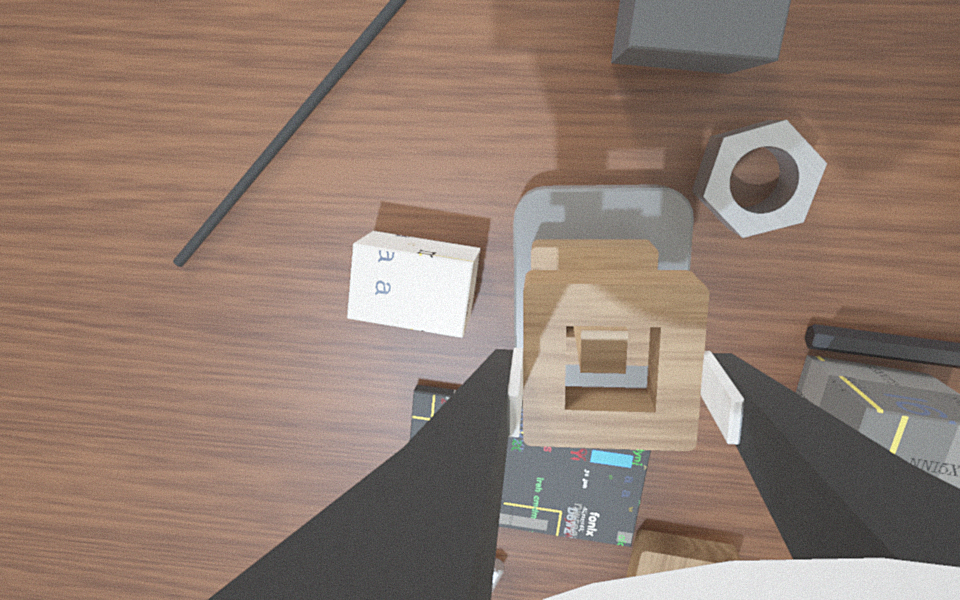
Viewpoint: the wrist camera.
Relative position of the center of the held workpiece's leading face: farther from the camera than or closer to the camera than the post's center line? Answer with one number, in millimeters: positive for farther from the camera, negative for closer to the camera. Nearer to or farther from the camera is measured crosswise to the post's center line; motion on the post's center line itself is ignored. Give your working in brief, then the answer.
Leading end at (606, 348), post at (603, 352)
Gap along the axis ≈ 8.4 mm
Pushed straight on, it lands at (602, 336)
Its miss has a component of 15.2 px closer to the camera
Scale that way ≈ 3.65 px/mm
Offset = 15.2 / 3.65 = 4.2 mm
Final answer: -4.2

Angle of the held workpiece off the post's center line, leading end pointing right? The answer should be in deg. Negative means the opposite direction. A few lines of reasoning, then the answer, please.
Leading end at (606, 348)
10 mm back along its center line: (610, 363)
If it were straight, that would be at (610, 363)
The difference has a component of 0.2 px left
At about 4.44 px/mm, that's 0.2 / 4.44 = 0.0 mm
Its back end leans asin(0.0 / 10) = 0° that way
Final answer: 0
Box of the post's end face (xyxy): [580, 330, 628, 373]
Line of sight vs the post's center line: 21 degrees
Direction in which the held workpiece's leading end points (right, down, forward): [0.10, -0.28, 0.95]
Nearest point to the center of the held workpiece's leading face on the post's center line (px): (606, 364)
